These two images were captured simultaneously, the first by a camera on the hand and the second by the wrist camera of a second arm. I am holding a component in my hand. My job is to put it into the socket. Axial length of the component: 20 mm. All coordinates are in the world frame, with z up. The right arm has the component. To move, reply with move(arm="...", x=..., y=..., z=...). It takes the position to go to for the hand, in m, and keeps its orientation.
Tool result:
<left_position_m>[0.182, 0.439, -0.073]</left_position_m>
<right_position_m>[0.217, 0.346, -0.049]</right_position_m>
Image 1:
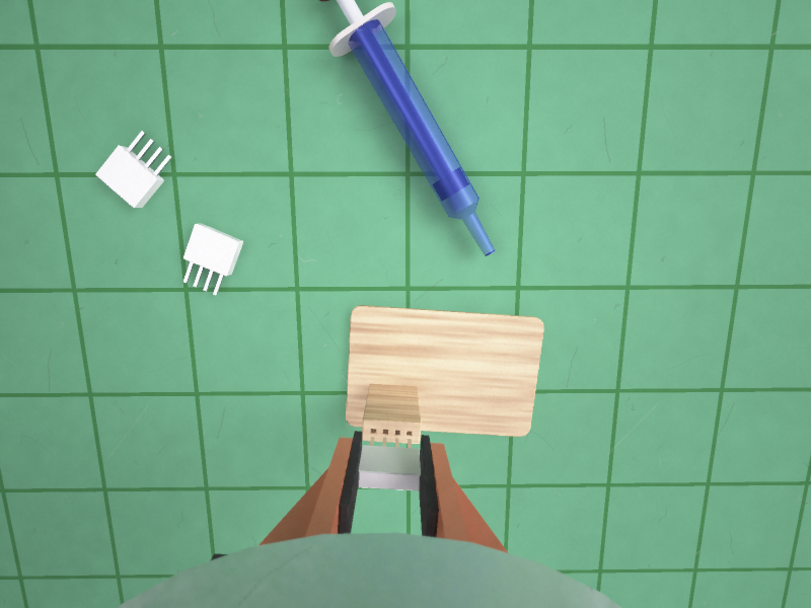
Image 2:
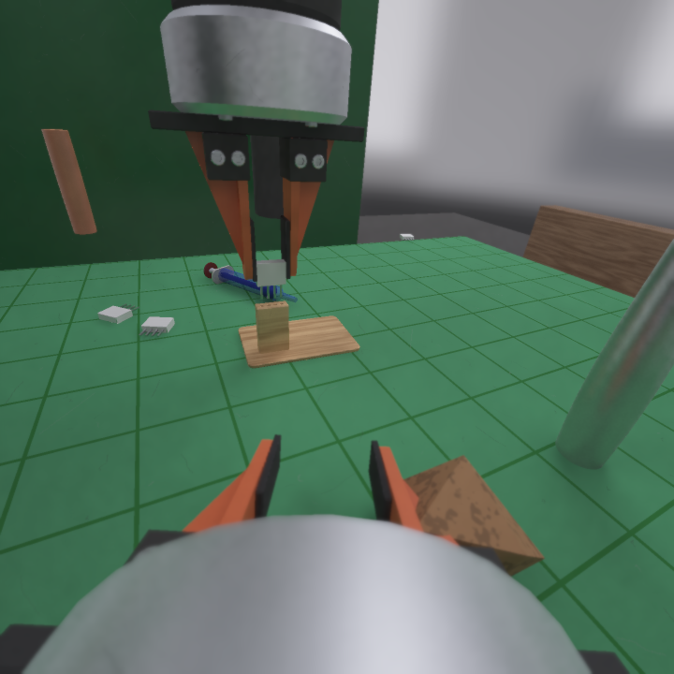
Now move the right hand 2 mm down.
move(arm="right", x=0.217, y=0.346, z=-0.051)
